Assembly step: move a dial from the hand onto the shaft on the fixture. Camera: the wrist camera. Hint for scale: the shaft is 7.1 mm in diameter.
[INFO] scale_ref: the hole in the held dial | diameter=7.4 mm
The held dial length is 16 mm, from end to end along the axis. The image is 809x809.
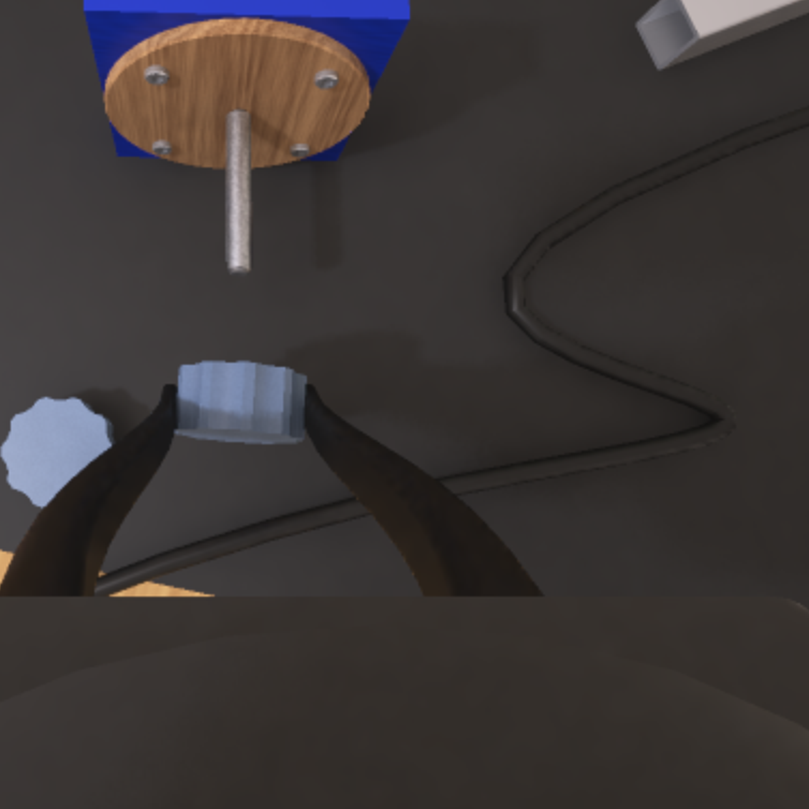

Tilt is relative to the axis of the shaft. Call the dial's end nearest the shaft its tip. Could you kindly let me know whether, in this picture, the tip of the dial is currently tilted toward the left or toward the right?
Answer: The tip is tilted toward the right.
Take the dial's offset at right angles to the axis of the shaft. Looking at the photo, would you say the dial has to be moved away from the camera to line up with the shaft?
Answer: Yes
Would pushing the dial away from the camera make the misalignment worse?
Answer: No
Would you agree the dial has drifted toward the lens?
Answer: Yes
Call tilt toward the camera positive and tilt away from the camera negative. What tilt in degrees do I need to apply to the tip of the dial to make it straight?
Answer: +4°
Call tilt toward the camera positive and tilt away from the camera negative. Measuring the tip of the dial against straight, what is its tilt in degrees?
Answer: -4°
